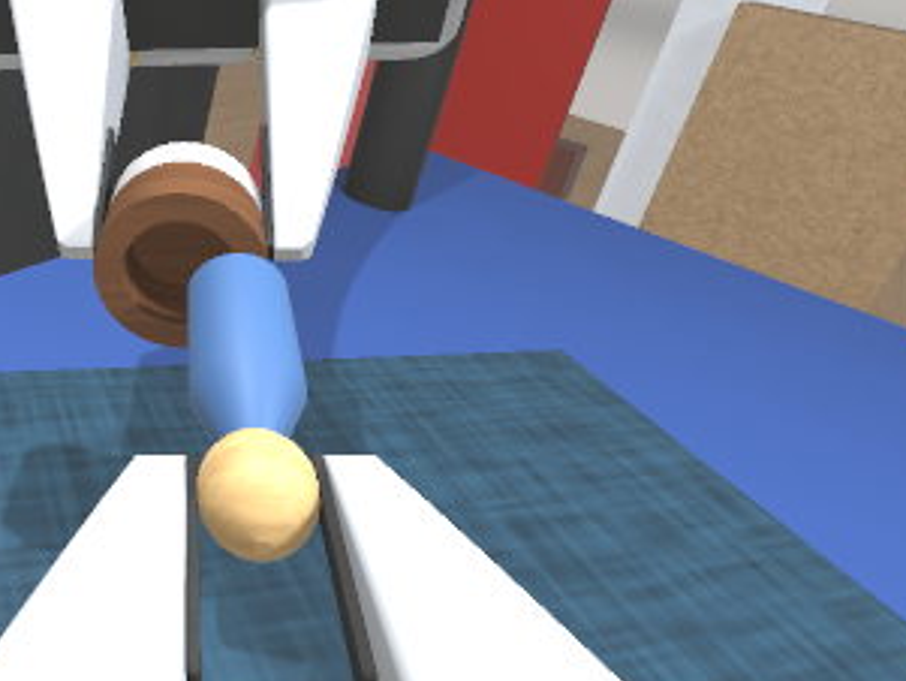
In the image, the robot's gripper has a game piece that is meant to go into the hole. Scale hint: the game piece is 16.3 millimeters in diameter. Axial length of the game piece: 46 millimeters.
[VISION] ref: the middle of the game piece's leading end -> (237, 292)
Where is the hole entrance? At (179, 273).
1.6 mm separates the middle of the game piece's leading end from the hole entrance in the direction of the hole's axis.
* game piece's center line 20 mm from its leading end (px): (245, 379)
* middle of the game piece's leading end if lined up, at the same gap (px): (179, 278)
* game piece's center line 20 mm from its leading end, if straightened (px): (239, 367)
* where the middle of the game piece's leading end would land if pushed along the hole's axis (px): (236, 287)
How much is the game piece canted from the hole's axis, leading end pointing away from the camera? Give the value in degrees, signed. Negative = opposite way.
-6
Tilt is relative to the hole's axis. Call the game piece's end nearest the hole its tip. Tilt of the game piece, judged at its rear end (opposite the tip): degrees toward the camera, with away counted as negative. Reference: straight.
-6°
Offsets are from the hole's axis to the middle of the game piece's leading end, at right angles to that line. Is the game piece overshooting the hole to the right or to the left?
right
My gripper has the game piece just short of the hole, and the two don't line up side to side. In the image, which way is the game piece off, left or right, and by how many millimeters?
Right, 9.5 mm
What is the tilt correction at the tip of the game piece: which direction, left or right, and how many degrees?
Right, 3°
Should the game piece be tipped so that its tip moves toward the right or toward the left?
Its tip should move toward the right.
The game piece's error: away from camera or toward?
Away from the camera.
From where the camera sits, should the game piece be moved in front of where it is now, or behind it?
in front
